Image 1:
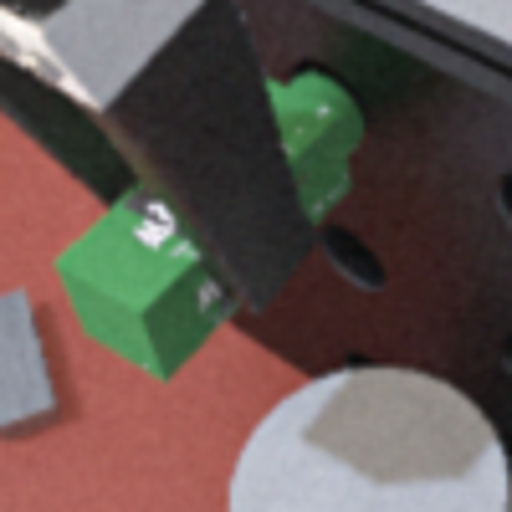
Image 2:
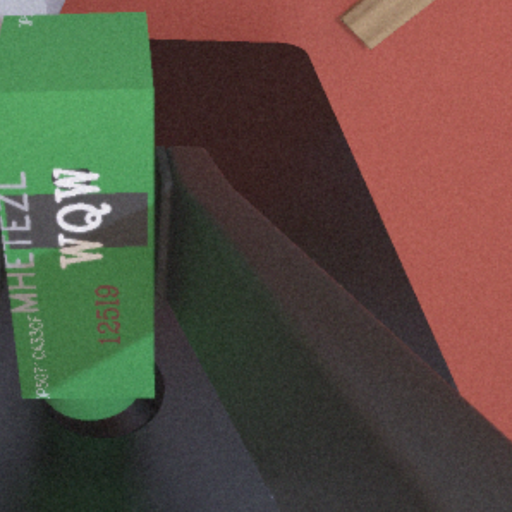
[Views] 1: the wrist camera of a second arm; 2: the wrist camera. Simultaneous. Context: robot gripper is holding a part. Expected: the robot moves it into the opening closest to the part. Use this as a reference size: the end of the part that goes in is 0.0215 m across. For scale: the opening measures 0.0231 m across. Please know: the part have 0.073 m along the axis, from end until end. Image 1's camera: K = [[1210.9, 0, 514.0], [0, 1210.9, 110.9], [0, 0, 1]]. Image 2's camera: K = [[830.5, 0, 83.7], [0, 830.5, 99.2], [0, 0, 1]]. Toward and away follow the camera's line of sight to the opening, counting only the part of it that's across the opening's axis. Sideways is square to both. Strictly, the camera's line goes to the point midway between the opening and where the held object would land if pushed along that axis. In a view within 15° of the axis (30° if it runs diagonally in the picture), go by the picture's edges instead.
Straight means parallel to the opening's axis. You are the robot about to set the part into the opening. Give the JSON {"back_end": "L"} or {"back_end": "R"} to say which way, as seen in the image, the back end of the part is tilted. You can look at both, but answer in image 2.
{"back_end": "L"}
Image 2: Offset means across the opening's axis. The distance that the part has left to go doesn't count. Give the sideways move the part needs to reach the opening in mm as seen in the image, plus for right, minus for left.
+2.1 mm
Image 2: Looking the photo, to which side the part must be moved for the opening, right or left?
Right
